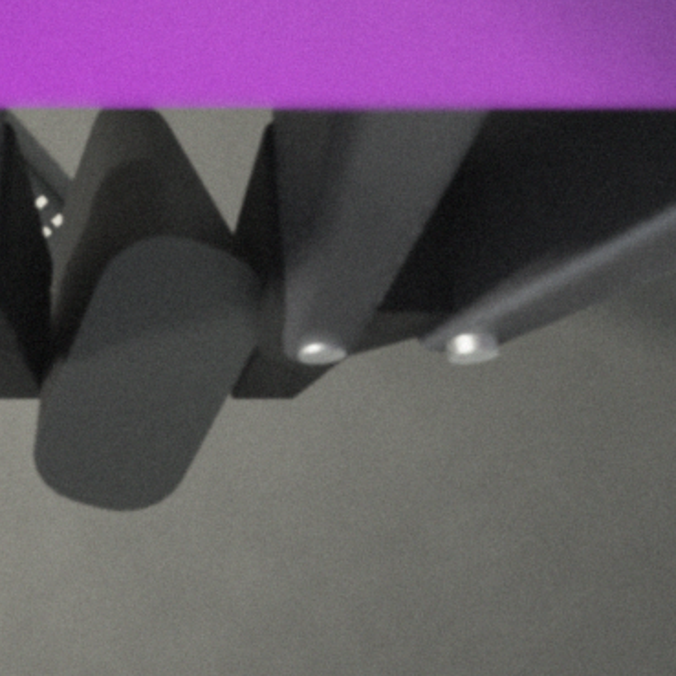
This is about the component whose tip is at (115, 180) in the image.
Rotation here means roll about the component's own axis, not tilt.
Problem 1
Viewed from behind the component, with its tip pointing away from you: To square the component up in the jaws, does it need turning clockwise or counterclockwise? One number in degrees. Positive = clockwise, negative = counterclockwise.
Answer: -22
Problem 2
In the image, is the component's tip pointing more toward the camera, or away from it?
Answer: away
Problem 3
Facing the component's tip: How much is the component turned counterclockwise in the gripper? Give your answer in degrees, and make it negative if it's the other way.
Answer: 22
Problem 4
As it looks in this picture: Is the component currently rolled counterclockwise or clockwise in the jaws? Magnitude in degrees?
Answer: 22° clockwise
